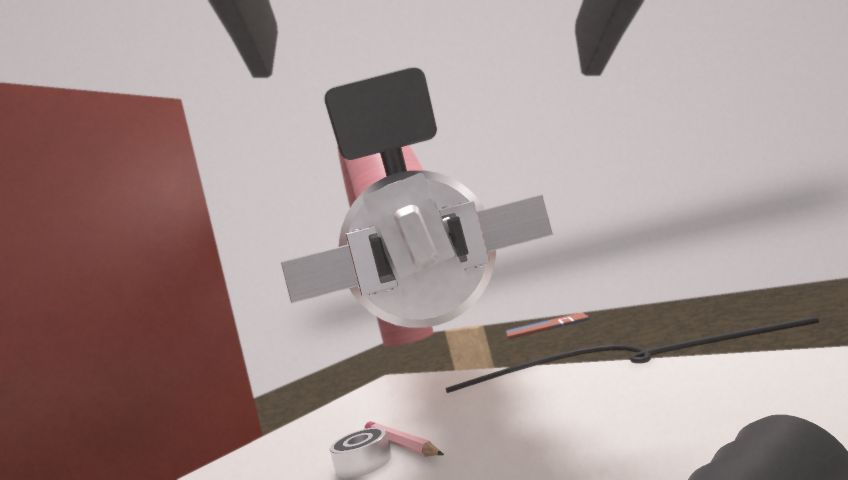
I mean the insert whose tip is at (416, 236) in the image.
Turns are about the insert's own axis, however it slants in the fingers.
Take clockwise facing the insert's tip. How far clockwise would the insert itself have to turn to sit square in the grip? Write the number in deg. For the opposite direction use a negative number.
8
